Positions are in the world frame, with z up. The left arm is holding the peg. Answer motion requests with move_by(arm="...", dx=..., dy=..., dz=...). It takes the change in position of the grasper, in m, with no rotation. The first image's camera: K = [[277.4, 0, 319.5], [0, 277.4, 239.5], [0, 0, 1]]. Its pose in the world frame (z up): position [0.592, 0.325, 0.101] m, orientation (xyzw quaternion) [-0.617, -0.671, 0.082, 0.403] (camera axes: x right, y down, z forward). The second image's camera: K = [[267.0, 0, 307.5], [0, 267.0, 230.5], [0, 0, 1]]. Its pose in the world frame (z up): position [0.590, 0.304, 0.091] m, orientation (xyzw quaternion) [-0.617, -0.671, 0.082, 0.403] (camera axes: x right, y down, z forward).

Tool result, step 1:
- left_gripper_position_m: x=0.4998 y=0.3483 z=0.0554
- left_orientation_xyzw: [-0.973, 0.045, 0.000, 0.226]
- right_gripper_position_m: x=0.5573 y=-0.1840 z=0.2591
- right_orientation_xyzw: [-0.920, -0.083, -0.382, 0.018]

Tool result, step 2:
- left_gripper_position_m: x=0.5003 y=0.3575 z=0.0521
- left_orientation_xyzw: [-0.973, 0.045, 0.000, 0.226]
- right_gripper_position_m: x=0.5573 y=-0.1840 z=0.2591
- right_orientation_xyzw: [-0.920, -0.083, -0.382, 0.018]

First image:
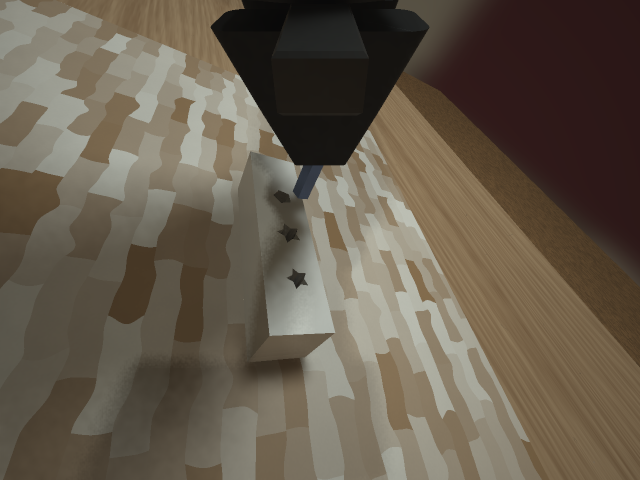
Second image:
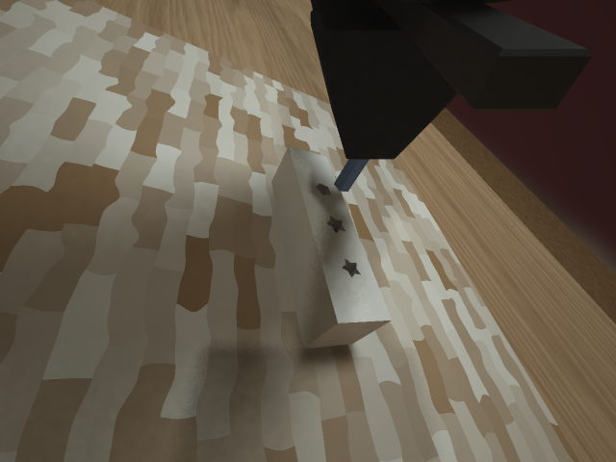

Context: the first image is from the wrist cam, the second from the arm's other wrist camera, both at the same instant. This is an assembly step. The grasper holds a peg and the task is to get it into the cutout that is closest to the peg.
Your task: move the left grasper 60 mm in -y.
move_by(arm="left", dx=0.0000, dy=-0.0600, dz=0.0000)

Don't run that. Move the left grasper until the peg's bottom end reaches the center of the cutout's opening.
move_by(arm="left", dx=0.0004, dy=-0.0068, dz=-0.0041)

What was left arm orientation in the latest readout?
[-0.973, 0.045, 0.000, 0.226]

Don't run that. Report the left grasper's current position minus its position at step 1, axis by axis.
x=0.0005 y=0.0092 z=-0.0033
